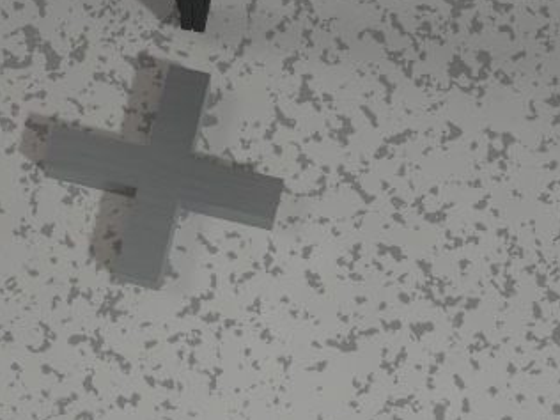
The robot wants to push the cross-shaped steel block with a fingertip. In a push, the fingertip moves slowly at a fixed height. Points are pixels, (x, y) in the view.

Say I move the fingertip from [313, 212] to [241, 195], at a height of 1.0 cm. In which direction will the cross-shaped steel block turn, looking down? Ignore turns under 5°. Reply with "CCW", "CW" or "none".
none
